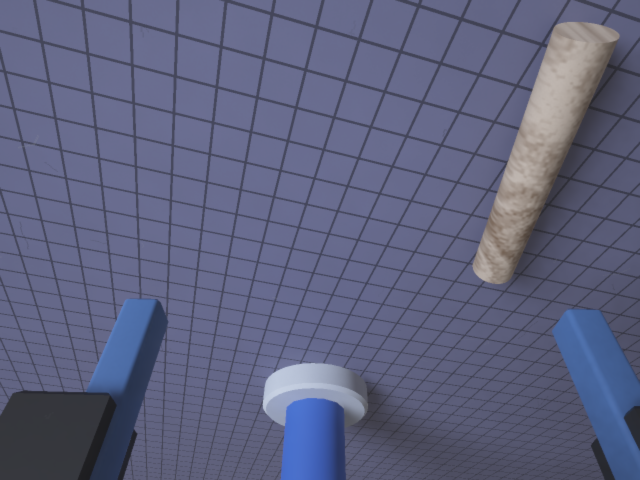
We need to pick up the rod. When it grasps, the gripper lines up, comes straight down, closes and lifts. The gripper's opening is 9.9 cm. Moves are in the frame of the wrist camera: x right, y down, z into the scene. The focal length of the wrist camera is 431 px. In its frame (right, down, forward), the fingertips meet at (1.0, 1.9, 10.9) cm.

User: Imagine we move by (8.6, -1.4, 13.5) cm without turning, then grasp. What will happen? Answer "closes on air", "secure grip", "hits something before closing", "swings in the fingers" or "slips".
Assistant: secure grip

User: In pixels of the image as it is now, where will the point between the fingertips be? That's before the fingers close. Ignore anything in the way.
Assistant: (489, 247)

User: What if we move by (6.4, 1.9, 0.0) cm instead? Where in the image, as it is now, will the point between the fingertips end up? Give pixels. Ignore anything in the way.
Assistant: (613, 389)

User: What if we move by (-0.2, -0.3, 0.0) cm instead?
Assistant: (354, 302)

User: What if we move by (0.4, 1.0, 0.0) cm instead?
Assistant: (376, 351)

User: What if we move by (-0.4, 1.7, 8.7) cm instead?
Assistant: (334, 318)

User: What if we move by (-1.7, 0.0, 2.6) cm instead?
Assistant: (298, 299)

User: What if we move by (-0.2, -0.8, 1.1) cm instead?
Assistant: (349, 278)

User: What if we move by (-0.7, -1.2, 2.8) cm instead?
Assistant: (329, 260)

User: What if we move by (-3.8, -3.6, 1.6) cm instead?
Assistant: (225, 179)
